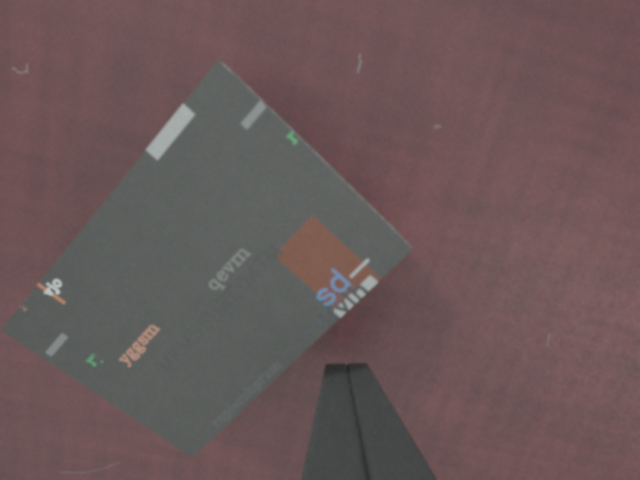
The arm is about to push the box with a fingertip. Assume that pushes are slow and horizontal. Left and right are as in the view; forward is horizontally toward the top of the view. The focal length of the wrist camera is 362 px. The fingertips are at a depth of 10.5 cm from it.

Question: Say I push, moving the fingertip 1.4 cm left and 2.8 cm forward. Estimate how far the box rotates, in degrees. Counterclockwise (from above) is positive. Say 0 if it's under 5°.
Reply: 17

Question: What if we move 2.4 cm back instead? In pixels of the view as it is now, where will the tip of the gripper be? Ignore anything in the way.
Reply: [344, 440]

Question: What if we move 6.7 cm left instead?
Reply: [111, 376]
